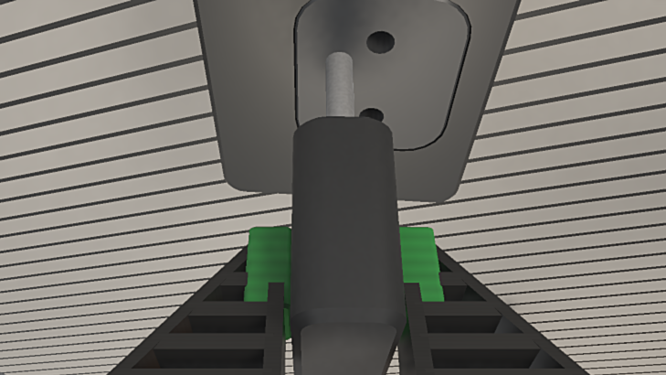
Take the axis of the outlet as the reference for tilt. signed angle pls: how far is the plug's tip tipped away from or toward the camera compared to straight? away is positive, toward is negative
-5°
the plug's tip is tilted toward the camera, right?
yes
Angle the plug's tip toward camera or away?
away
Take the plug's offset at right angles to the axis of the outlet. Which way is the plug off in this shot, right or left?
It's off to the left.
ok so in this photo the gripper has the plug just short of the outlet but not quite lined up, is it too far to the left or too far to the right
too far to the left
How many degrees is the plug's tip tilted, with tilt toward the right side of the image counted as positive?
-4°
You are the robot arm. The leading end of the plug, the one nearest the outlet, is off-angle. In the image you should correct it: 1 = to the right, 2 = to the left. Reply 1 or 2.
1
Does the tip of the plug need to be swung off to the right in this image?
Yes.
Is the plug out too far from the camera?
No
